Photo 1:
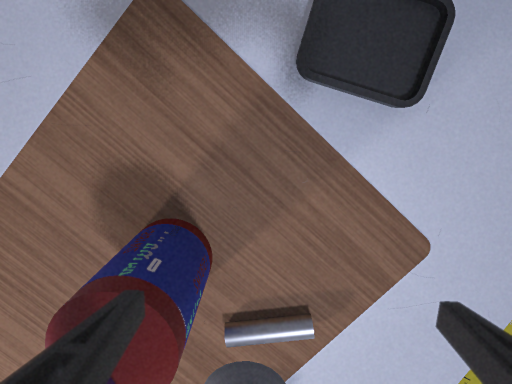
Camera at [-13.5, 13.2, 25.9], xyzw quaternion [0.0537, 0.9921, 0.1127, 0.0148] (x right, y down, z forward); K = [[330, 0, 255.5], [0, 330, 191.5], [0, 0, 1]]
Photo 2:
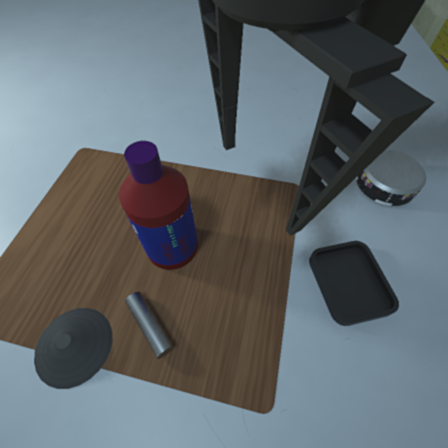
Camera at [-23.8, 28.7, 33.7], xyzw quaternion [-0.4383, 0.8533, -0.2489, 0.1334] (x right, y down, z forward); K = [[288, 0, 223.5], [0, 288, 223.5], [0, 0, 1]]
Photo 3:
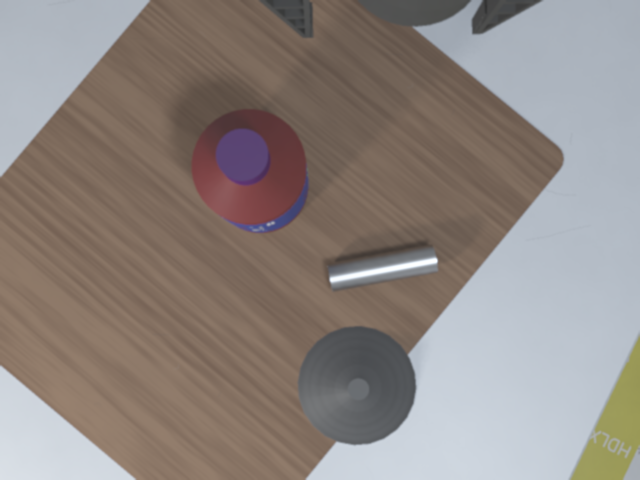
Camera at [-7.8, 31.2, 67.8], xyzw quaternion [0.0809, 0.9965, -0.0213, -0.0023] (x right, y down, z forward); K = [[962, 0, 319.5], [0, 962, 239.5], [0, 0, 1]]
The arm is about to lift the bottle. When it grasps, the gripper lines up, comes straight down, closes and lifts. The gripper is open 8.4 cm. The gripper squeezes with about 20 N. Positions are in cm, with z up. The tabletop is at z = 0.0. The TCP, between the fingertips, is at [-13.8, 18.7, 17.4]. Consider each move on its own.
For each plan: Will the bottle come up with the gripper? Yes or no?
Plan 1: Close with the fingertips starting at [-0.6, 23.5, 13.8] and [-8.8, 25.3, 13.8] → Yes
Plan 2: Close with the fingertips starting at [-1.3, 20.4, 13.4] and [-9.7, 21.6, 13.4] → No
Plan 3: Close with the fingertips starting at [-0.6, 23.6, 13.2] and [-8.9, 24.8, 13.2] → Yes
